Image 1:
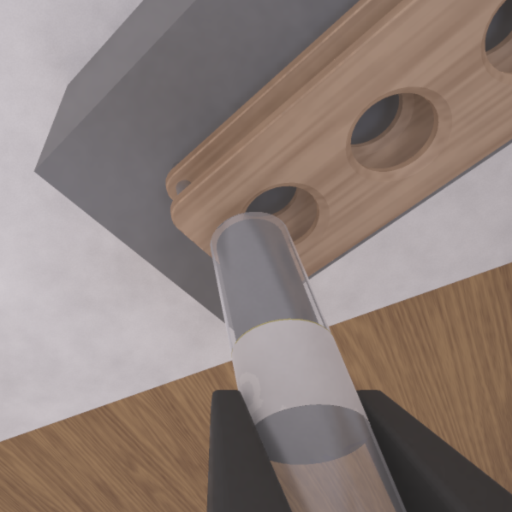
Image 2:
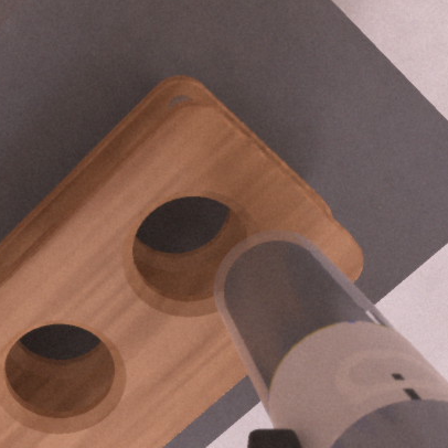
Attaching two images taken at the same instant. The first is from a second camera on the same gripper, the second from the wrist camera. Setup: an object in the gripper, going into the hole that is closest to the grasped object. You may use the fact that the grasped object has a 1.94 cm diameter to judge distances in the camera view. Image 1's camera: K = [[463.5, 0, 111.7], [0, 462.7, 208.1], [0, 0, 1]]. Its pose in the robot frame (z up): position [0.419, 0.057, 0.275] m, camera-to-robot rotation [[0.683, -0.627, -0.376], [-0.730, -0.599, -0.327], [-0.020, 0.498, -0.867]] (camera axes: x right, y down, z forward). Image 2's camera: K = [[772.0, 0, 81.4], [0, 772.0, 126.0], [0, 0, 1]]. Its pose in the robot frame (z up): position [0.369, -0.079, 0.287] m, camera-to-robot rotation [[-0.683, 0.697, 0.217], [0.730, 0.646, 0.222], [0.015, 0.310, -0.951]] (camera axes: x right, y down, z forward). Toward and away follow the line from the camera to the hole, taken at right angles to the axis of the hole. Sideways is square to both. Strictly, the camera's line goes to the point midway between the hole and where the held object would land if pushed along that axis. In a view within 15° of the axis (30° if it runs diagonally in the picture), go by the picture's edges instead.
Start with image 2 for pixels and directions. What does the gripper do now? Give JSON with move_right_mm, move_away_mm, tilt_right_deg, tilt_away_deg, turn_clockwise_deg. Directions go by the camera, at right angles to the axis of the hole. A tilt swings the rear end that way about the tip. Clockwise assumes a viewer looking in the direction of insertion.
{"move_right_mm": -10.4, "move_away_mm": -5.0, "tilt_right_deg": -4, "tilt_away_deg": 6, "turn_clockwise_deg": 0}
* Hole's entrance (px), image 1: (282, 223)
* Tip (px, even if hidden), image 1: (248, 239)
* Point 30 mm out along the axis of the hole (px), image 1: (324, 296)
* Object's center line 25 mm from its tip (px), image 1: (271, 317)
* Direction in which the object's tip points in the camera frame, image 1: [0.04, -0.59, 0.80]
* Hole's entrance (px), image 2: (192, 255)
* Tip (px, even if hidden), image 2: (271, 284)
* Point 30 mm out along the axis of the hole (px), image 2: (225, 358)
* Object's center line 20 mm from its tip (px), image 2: (311, 343)
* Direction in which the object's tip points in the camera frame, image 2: [-0.03, -0.20, 0.98]
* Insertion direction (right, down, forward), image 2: [-0.01, -0.31, 0.95]
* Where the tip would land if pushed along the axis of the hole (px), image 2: (258, 257)
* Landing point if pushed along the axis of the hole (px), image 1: (240, 220)

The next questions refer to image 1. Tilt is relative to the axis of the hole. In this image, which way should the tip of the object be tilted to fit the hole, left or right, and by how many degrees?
Left, 4 degrees

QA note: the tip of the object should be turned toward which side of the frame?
Left

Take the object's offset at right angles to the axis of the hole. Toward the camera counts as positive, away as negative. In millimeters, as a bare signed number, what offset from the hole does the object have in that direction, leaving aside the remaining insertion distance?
6.3

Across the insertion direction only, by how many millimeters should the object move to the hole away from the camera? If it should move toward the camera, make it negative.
+6.3 mm
